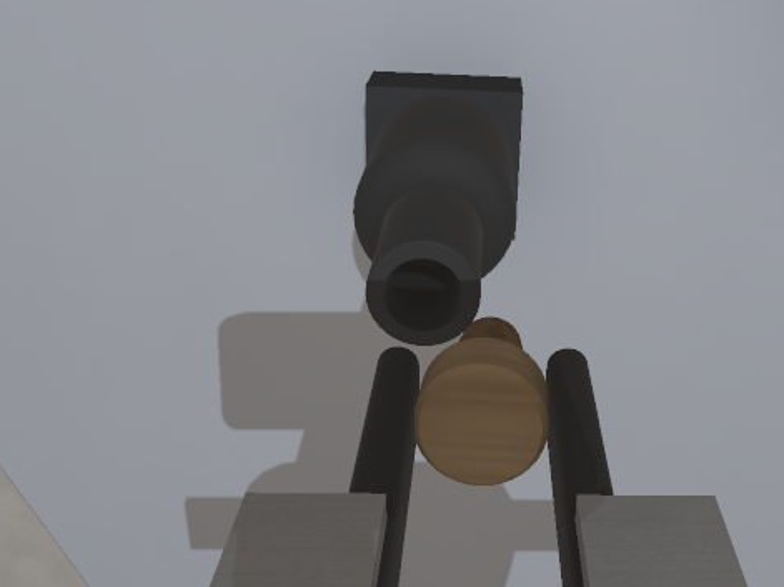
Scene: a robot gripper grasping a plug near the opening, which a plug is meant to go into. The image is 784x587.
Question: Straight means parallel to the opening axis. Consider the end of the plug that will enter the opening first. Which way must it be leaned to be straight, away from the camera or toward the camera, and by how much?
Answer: Toward the camera, 5°
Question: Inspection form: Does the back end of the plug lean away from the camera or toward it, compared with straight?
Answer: The back end leans 5° toward the camera.
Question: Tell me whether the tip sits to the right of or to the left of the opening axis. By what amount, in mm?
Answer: 13.5 mm right
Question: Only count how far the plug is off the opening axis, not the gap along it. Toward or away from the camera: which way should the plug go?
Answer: Toward the camera
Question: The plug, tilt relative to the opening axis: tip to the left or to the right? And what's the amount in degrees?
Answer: 3° right
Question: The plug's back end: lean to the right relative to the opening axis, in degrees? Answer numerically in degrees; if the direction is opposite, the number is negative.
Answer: -3
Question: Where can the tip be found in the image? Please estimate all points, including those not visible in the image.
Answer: (490, 345)
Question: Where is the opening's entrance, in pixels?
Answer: (423, 295)
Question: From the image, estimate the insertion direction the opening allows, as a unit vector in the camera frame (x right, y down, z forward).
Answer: [-0.01, -0.41, 0.91]
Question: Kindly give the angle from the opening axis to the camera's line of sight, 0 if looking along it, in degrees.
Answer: 24
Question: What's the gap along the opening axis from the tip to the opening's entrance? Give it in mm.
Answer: 9.2 mm
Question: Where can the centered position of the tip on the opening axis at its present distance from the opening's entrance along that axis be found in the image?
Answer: (420, 315)
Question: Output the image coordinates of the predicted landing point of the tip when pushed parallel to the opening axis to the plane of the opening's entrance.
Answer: (490, 324)
